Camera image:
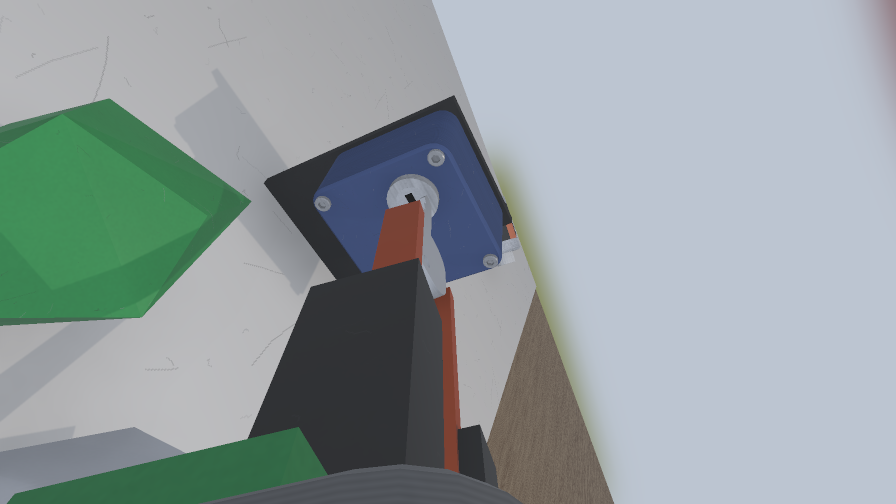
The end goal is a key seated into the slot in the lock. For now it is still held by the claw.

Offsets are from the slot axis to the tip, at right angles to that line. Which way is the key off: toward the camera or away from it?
Toward the camera, 4 mm.

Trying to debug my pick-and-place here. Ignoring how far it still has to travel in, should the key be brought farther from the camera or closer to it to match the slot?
Farther

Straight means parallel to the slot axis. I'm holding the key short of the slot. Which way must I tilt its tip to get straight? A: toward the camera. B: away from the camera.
A

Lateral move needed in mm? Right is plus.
-4 mm

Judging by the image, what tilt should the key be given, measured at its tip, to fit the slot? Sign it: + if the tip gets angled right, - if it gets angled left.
4°

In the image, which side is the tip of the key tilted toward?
Left

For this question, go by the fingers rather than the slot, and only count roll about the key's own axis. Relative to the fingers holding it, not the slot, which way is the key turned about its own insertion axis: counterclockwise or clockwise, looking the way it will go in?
Counterclockwise

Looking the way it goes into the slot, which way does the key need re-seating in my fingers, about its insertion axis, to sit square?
Clockwise
